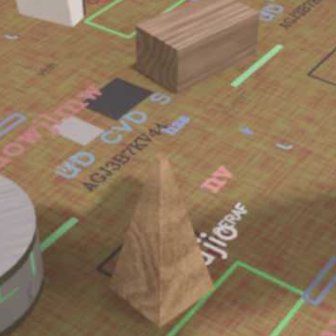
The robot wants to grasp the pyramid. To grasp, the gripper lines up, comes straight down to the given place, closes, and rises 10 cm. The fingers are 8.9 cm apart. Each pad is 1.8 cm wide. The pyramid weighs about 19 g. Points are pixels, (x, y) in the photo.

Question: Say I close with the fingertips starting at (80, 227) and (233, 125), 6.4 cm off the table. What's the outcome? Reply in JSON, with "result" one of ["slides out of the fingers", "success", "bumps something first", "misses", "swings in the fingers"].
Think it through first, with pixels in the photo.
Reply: Way in: clear.
The fingers overlap it by 1.1 cm from their tips.
Width at the pads: 0.7 cm
Once gripped, the pads press on it about 10° from head-on.
Weight: about 19 g
Center of mass: (161, 254), 0.0 cm horizontally from the middle of where it's gripped
The pads can hold that.
Answer: {"result": "success"}
